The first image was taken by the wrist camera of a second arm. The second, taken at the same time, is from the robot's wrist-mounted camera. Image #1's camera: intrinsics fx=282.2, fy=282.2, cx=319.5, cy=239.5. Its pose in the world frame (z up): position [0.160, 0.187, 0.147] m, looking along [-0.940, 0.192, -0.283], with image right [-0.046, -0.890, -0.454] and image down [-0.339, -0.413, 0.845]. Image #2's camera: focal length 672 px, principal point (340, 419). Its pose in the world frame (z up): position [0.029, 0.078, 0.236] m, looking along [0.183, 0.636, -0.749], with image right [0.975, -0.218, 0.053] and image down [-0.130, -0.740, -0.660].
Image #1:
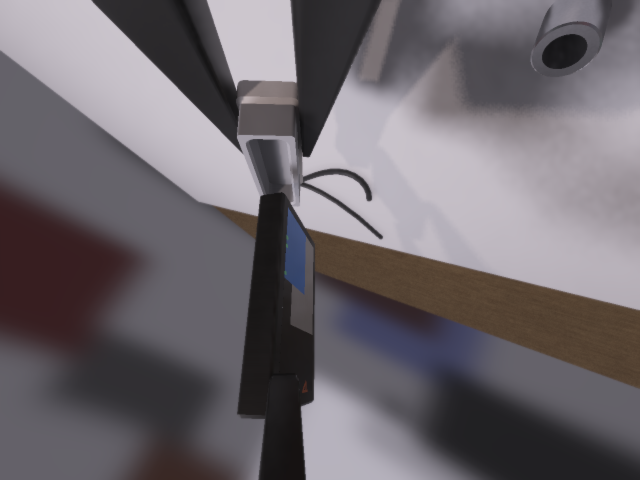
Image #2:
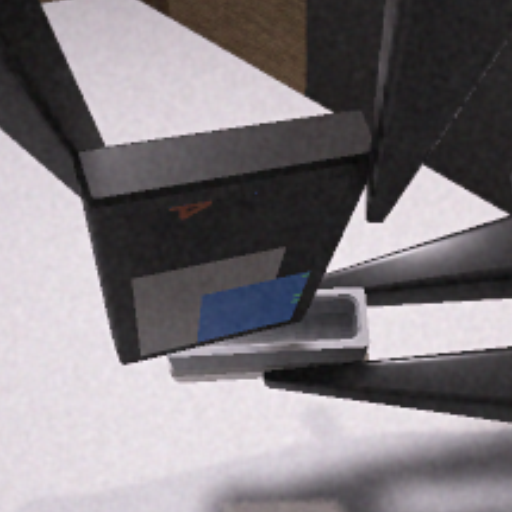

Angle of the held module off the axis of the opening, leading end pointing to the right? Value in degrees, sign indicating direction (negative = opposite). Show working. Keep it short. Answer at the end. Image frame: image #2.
Leading end at (211, 326)
50 mm back along its center line: (224, 238)
If it were straight, that would be at (186, 239)
The difference has a component of 36.9 px to the right
At about 4.63 px/mm, that's 36.9 / 4.63 = 8.0 mm
Its tail end leans asin(8.0 / 50) = 9° that way, so its leading end points to the left
Final answer: -9
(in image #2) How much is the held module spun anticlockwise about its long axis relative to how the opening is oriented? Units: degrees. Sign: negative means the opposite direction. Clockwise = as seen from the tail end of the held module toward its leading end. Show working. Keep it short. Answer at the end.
Across its leading end, its midline runs from (119, 348) to (295, 306)
Matched to the opening, that would run from (115, 325) to (300, 327)
So it's rolled about 15° anticlockwise
Final answer: 15
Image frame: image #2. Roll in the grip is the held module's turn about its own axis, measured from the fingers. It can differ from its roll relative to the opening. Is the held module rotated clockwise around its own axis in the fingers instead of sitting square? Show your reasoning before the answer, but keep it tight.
Across its leading end, its midline runs from (119, 348) to (295, 306)
Square in the fingers, that would run from (116, 316) to (300, 335)
So it's rolled about 21° anticlockwise
Final answer: no
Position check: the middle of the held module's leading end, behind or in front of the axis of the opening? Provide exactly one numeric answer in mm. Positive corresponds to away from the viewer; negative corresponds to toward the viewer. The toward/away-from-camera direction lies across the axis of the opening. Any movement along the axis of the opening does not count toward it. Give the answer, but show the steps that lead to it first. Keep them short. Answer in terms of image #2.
Image #2: leading end at (211, 326), opening at (267, 321)
Image #1: leading end at (291, 222), opening at (275, 179)
Let g be the gap along the axis, d the offset away from image #2's camera, and s the offset to the right in image #2
s ≈ -16.9 mm
In image #2 it looks -0.6 mm out along the axis: 0.38 g + 0.92 d + 0.09 s = -0.6
In image #1 it looks 20.6 mm out along the axis: 0.88 g + 0.11 d - 0.45 s = 20.6
Solving: g = 15.4 mm, d = -5.4 mm
Final answer: -5.4
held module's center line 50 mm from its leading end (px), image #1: (287, 326)
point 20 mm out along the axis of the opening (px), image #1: (273, 220)
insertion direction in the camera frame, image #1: [0.00, -0.96, 0.28]
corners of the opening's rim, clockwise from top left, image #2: (174, 305), (355, 296), (359, 337), (175, 347)
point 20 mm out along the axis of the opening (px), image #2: (265, 294)
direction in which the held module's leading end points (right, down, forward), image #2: [-0.24, 0.26, 0.94]
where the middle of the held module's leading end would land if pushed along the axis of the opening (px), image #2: (216, 344)
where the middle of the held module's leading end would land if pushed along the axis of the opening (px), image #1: (292, 194)
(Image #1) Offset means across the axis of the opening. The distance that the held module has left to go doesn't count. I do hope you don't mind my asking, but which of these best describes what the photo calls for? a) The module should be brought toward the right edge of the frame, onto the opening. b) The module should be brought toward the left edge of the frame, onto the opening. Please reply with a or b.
b
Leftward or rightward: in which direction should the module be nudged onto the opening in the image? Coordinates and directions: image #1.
Leftward
